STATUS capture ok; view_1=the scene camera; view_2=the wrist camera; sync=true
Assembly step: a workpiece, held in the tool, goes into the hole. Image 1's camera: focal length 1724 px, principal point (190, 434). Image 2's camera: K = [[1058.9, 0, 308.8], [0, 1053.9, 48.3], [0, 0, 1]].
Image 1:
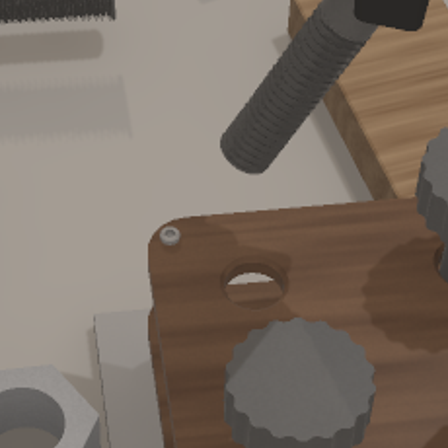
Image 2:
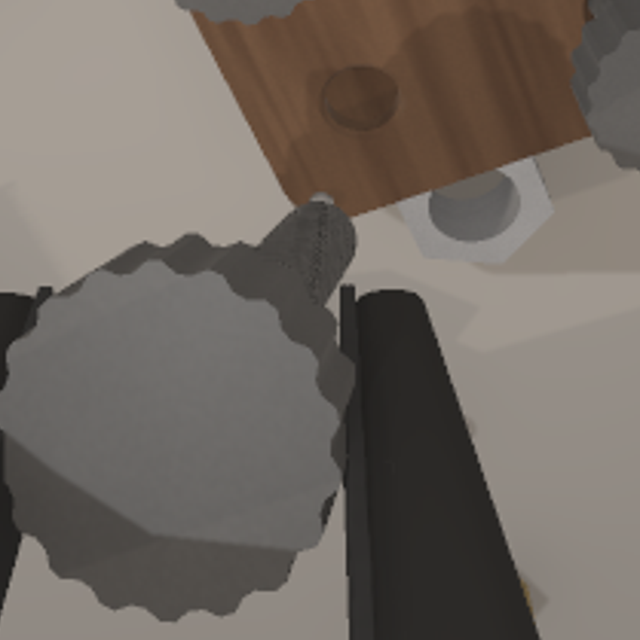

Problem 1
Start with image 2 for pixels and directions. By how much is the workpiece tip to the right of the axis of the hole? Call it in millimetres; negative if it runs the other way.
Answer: -8
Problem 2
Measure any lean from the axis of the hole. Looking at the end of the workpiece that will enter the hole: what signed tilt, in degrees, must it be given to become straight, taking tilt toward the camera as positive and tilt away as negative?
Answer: 26°
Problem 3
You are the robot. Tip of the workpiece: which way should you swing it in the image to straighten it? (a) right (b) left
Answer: b
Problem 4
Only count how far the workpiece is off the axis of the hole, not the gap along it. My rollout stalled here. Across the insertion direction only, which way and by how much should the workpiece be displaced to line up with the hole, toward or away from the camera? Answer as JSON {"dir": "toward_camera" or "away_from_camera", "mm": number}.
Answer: {"dir": "toward_camera", "mm": 6}
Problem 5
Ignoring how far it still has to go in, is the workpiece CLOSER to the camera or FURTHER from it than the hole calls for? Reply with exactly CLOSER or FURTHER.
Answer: FURTHER
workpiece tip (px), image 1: (243, 153)
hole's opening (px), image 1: (254, 282)
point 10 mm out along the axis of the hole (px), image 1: (256, 253)
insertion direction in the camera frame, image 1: [-0.02, 0.55, 0.84]
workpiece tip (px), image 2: (319, 238)
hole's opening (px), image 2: (362, 102)
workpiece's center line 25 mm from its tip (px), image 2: (288, 277)
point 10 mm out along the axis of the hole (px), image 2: (365, 131)
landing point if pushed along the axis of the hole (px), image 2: (317, 131)
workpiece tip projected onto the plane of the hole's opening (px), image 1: (237, 250)
